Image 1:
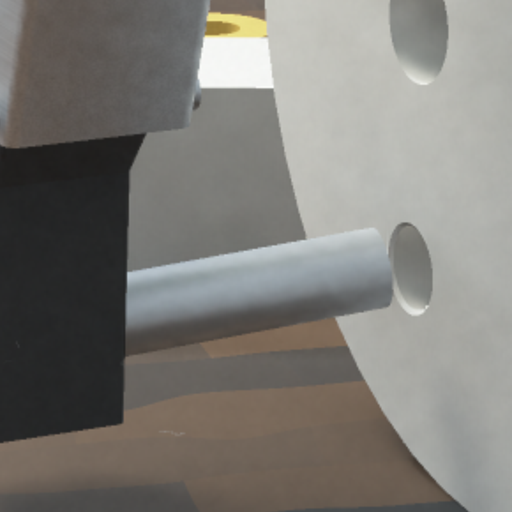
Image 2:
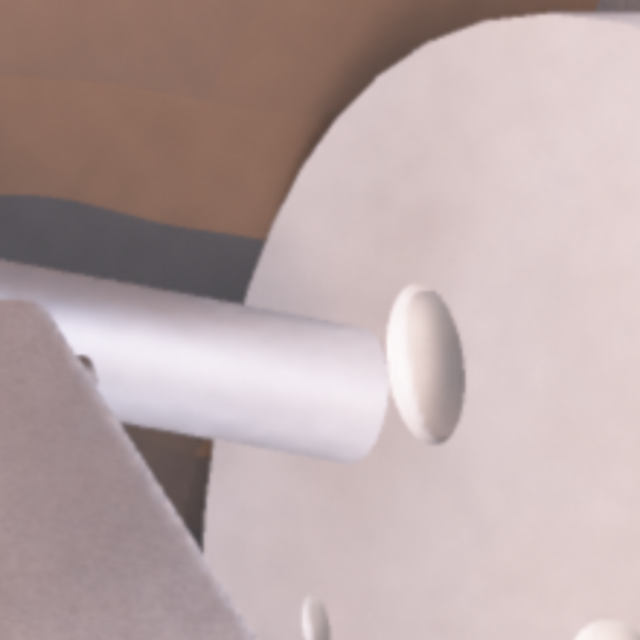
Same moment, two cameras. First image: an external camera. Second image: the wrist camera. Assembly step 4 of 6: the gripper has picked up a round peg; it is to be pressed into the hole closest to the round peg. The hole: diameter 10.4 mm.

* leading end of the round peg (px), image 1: (379, 267)
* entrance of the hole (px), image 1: (410, 268)
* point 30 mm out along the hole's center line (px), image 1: (183, 300)
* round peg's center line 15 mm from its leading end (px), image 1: (259, 289)
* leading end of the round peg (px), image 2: (353, 394)
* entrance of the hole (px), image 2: (424, 363)
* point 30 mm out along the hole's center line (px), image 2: (5, 363)
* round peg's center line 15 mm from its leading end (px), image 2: (147, 356)
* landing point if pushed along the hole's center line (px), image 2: (425, 394)
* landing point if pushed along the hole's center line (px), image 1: (417, 262)
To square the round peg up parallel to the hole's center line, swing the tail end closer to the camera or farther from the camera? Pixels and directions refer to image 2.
farther
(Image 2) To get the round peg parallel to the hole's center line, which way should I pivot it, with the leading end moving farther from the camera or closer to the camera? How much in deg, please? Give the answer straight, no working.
2.4 degrees closer
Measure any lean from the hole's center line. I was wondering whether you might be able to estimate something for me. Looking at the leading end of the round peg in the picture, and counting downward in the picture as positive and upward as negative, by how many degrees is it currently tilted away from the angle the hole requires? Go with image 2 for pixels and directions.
+10.2°
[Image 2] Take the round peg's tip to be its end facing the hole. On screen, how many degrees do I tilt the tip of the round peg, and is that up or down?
10.2°, up
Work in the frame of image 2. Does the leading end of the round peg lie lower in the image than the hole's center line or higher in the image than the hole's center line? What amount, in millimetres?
2.2 mm lower
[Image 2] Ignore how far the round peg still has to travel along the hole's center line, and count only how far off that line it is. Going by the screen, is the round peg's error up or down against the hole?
The error is down on the screen.
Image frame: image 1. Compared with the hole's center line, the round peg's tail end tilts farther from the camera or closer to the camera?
farther
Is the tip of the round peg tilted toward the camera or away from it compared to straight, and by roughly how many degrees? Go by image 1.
Toward the camera, 10.2°
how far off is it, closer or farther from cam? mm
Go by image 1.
closer, 2.1 mm
